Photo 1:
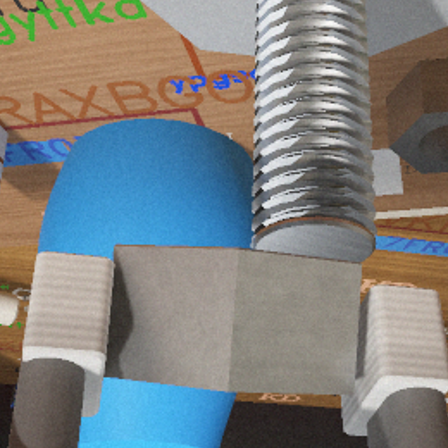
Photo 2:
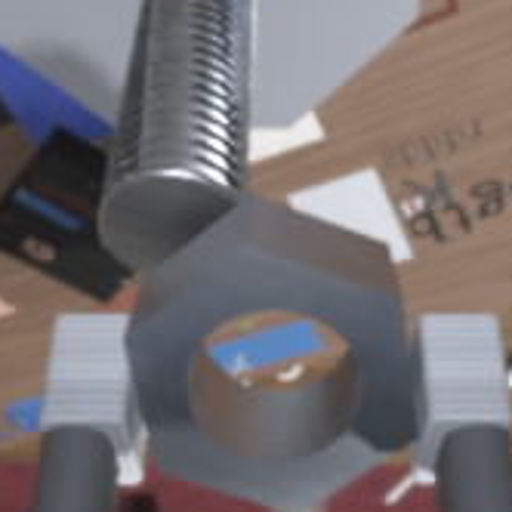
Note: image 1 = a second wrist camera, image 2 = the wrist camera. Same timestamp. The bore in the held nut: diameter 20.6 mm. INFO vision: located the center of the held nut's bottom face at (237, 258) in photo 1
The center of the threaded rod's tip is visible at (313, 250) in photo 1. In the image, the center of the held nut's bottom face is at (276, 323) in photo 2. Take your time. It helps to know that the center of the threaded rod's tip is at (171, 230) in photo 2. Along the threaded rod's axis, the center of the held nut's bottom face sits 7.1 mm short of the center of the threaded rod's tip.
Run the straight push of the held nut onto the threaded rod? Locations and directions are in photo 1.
Not yet. Tilt the held nut's rear end 3.7° right and 19.4° closer to the camera, pivoting on its leading end. Shift the held nut 11.1 mm right and 12.9 mm farther from the camera. Then slide it straight on.
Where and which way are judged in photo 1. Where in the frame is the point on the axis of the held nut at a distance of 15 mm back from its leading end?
(229, 366)
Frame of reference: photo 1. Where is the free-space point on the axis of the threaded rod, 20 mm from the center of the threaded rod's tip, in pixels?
(315, 374)
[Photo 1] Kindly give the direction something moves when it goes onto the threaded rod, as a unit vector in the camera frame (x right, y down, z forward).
[0.02, -0.91, 0.40]
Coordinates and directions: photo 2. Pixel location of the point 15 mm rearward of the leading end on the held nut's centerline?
(274, 380)
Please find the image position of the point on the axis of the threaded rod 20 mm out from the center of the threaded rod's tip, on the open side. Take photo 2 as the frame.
(157, 344)
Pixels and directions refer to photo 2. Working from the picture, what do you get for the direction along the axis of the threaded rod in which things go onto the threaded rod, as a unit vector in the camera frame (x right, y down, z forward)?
[0.00, -0.71, 0.71]
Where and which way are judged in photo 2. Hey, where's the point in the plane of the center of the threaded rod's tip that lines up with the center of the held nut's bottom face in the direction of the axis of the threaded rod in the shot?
(276, 286)
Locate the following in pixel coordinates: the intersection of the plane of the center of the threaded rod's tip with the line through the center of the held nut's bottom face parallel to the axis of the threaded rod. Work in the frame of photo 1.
(239, 212)
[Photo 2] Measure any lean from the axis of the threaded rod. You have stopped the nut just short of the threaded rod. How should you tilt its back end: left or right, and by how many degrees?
Right, 2.2°
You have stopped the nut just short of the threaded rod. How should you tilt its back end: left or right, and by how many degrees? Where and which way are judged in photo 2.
Right, 2.2°
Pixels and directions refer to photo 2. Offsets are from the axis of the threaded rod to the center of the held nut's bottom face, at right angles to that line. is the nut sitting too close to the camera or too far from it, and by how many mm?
too far from the camera, 9.0 mm
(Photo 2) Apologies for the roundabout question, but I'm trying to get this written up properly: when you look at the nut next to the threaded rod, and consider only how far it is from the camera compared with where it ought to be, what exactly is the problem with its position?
It's too far from the camera
